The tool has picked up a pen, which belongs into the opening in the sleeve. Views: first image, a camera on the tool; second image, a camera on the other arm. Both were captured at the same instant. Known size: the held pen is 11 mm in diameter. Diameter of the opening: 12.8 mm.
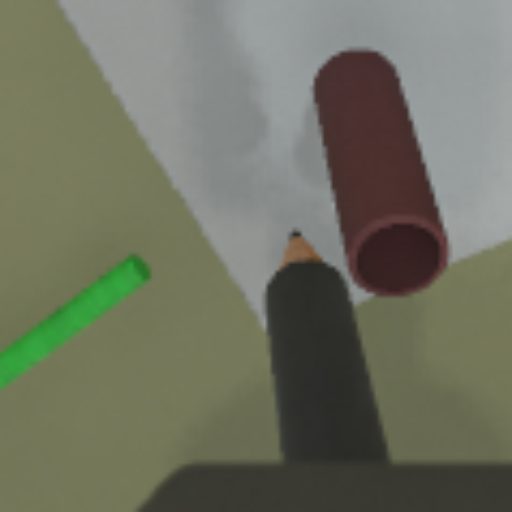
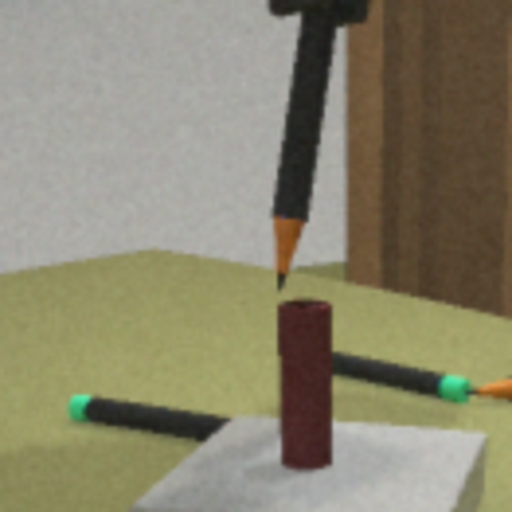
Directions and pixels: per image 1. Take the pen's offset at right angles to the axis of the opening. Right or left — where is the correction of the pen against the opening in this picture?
Right

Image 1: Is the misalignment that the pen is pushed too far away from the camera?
No

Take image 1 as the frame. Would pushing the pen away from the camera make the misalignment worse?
No

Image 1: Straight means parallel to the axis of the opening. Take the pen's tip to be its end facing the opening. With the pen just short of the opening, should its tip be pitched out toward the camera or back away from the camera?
Out toward the camera

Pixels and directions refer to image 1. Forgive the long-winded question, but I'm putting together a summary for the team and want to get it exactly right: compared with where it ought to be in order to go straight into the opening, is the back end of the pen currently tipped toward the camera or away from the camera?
Toward
